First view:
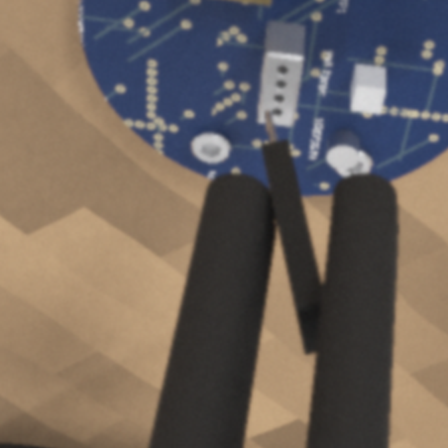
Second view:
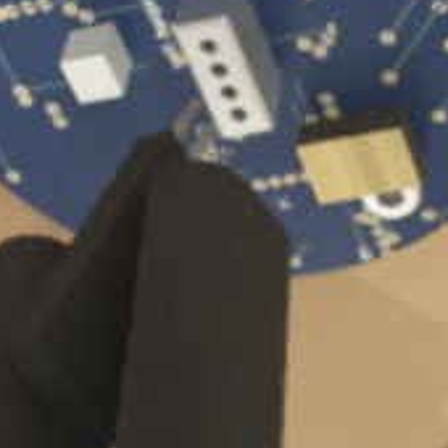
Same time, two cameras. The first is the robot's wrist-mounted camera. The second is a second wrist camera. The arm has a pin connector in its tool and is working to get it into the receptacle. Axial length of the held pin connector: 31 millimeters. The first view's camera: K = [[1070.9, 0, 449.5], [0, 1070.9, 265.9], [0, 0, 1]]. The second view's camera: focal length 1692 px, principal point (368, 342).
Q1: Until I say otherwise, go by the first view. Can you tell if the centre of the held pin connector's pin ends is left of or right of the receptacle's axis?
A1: Left
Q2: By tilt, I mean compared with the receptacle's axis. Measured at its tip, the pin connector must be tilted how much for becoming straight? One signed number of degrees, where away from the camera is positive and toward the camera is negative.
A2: +5°
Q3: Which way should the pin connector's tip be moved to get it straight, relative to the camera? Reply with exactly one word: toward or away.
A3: away
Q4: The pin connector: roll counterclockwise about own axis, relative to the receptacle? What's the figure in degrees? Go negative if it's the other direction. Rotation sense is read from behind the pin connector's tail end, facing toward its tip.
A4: 13
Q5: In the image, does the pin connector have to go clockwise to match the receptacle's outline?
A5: Yes.
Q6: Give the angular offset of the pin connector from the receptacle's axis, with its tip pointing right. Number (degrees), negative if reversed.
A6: -12
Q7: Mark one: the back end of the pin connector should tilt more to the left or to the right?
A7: left
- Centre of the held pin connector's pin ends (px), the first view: (271, 132)
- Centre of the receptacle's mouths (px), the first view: (279, 92)
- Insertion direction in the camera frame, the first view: [-0.07, -0.76, 0.64]
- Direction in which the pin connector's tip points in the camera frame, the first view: [-0.25, -0.81, 0.52]
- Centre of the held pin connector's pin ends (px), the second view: (219, 138)
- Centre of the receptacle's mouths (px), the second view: (223, 82)
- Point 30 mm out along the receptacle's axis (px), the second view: (169, 330)
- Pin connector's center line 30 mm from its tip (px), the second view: (69, 389)
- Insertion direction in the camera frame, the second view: [0.08, -0.73, 0.68]
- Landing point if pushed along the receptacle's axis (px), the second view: (232, 79)
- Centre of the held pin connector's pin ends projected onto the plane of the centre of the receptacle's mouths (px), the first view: (273, 92)
